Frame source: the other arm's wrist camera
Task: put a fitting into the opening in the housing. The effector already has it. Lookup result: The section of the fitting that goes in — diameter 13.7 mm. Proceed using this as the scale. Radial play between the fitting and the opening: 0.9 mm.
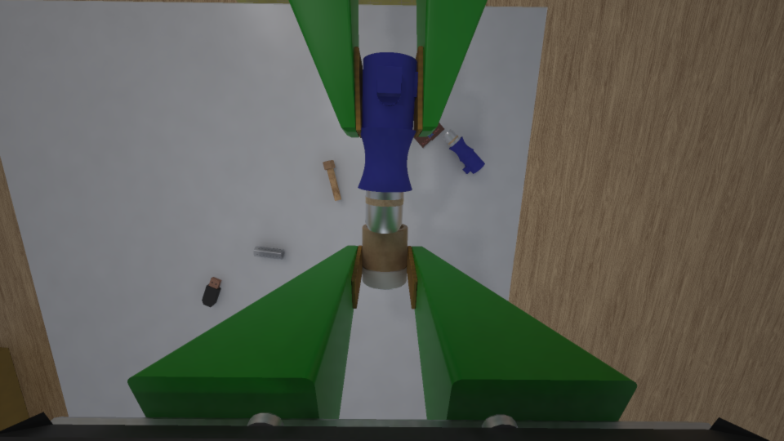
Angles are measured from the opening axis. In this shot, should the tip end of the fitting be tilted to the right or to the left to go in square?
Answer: It should be tilted to the right.
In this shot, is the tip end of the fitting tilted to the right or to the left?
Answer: It's tilted to the left.
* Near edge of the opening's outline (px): (385, 230)
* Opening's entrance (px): (385, 226)
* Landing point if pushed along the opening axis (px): (383, 232)
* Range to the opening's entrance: 10.7 cm
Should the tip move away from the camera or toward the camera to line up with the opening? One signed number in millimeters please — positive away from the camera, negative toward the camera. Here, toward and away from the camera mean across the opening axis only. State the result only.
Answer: 10.9
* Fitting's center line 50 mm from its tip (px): (389, 80)
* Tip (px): (383, 228)
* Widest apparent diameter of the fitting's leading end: 30 px
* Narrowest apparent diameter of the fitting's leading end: 9 px
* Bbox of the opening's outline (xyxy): [366, 222, 403, 230]
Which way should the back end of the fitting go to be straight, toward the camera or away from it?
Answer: Away from the camera, by 4.2°.
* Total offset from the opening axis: 10.9 mm
